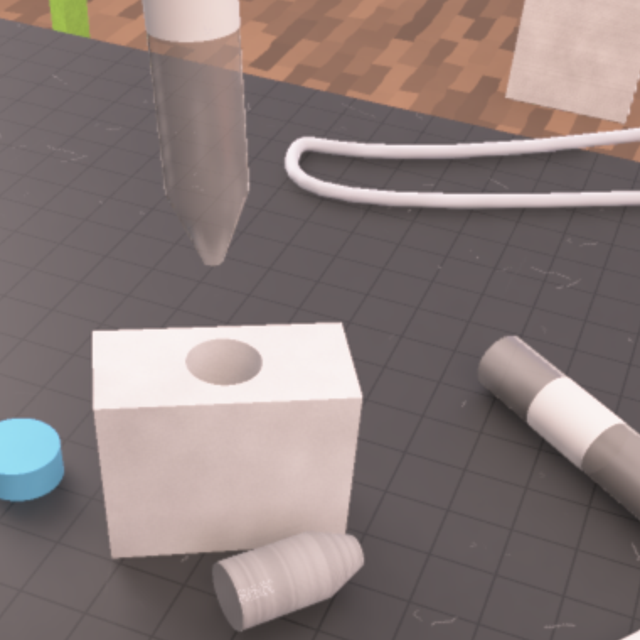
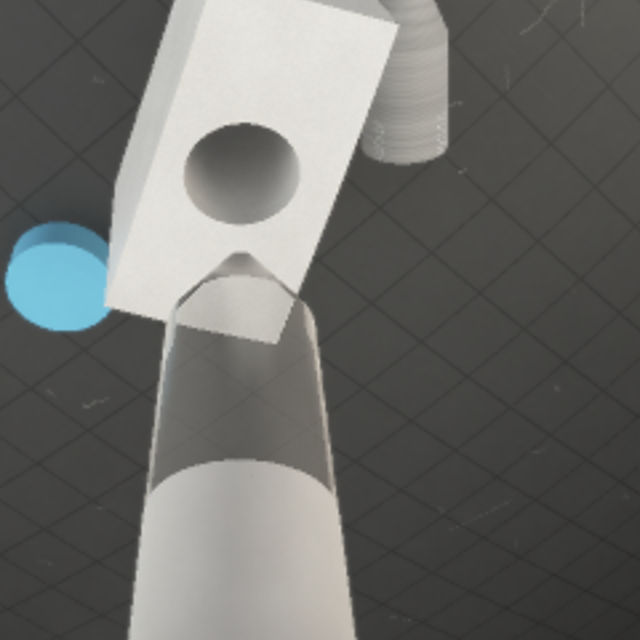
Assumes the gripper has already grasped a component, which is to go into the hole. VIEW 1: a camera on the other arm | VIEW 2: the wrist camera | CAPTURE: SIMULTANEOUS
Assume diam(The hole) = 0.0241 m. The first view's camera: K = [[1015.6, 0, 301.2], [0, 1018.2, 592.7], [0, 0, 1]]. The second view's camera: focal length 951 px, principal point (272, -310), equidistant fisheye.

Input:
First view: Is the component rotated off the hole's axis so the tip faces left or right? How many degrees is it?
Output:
4 degrees right
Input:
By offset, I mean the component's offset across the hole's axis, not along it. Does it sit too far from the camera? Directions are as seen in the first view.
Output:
Yes.
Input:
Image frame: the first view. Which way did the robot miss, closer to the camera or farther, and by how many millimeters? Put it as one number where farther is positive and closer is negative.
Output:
+2.1 mm
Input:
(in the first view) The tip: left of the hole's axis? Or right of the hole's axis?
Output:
Left
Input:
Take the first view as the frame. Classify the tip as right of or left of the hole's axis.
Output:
Left
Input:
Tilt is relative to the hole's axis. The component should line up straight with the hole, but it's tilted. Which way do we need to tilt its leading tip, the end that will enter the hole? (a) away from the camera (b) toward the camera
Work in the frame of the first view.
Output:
a
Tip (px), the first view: (213, 260)
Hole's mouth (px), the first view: (224, 361)
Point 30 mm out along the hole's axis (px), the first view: (224, 275)
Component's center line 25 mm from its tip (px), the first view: (205, 174)
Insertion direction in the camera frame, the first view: [-0.06, 0.66, 0.75]
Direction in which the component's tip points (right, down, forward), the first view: [0.02, 0.70, 0.72]
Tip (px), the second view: (240, 264)
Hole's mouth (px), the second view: (242, 175)
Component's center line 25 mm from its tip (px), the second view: (240, 349)
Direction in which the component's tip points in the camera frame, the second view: [-0.03, 0.02, 1.00]
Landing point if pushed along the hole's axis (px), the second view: (227, 184)
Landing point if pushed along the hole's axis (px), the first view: (214, 357)
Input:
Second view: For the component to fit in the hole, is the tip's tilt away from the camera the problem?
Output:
No
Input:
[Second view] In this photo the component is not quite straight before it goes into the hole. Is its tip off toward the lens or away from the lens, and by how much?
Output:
Toward the lens, 2°
